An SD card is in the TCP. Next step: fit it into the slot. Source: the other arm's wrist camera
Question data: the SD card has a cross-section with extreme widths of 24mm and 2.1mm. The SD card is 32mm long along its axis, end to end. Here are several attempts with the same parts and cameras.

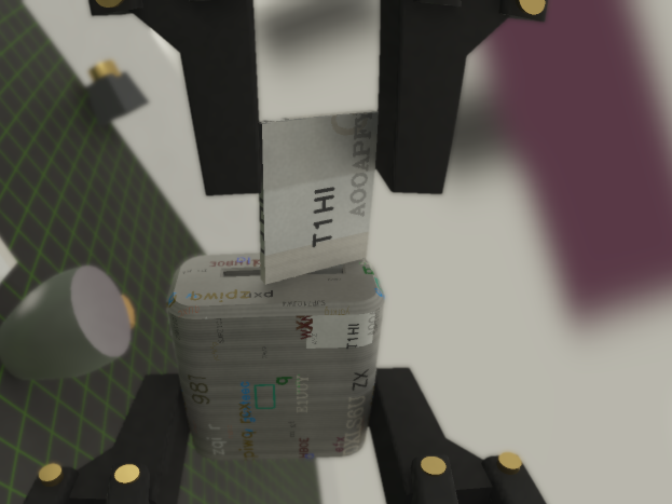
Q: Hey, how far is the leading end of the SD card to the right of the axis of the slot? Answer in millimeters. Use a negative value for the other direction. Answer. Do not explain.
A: 6.7

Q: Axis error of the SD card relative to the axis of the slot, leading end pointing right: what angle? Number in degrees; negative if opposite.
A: -1

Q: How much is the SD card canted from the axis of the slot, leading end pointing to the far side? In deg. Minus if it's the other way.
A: 2

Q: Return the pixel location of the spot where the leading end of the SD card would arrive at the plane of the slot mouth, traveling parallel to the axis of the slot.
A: [315, 270]

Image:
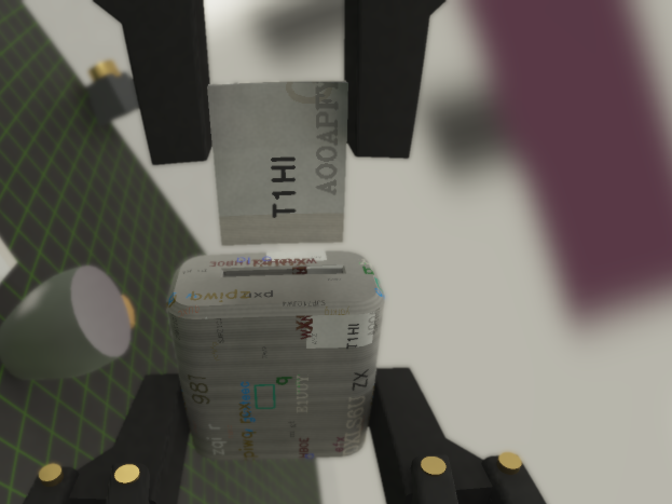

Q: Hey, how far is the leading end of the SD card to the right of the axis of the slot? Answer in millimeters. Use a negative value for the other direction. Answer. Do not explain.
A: 0.0

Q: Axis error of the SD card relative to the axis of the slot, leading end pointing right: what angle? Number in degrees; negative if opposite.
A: 0

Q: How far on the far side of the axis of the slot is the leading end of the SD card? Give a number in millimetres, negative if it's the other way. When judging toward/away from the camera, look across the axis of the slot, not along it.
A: 0.0

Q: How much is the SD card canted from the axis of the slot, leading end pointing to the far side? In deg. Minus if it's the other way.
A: 0

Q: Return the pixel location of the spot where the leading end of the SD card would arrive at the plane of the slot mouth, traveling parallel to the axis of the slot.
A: [282, 270]

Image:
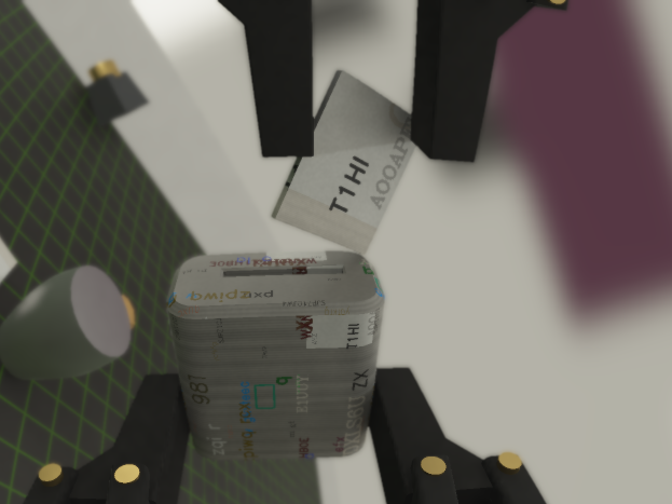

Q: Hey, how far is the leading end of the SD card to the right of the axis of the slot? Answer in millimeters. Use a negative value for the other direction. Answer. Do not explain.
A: 7.6

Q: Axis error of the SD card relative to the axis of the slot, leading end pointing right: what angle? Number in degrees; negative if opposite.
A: -24

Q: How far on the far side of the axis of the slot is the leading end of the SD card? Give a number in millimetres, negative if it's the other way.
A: 3.0

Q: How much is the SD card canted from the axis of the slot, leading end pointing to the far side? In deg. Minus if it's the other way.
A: -21

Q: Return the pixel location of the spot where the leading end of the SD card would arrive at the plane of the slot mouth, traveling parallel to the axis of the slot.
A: [319, 263]

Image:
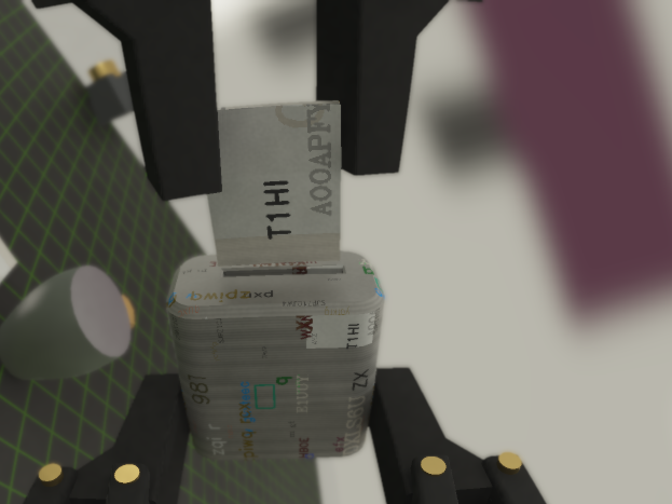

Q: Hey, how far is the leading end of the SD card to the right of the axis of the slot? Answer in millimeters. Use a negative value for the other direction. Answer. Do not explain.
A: -0.7

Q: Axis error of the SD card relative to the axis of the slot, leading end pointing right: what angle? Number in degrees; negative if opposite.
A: 2

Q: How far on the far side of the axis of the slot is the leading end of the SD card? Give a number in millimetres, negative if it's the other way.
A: -2.0

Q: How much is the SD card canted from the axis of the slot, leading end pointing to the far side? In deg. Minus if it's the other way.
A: 6

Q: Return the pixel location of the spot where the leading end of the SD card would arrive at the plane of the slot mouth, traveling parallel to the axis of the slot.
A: [279, 275]

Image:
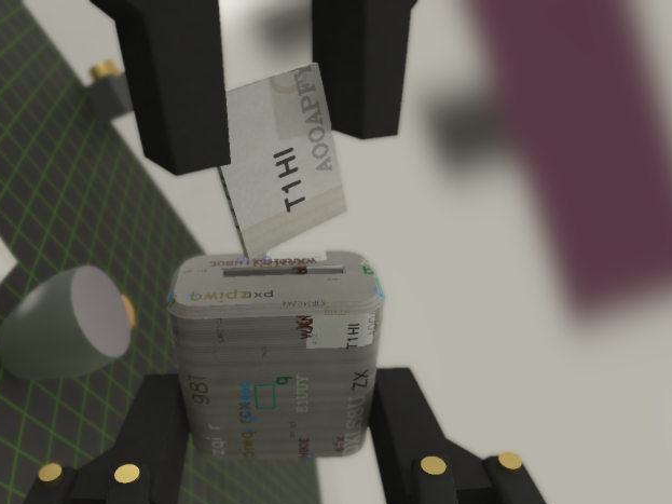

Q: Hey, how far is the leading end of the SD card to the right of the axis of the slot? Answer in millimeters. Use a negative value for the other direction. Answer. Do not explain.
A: 3.2

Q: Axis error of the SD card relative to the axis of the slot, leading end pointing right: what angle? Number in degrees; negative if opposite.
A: 12

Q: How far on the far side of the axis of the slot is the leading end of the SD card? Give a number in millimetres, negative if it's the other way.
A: 1.8

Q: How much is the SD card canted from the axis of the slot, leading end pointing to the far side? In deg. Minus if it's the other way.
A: 3

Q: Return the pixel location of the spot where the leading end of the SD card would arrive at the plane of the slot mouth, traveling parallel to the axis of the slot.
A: [298, 265]

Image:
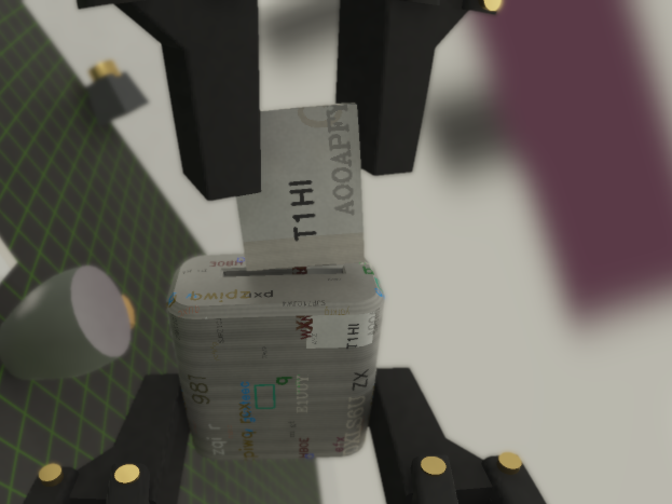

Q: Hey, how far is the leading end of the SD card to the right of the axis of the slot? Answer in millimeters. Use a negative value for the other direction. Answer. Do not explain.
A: 4.7

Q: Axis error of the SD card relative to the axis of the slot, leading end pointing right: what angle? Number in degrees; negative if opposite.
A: 5

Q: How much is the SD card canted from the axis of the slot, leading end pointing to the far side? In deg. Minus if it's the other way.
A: -5

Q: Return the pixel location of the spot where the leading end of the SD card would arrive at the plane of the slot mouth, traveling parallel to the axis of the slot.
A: [305, 269]
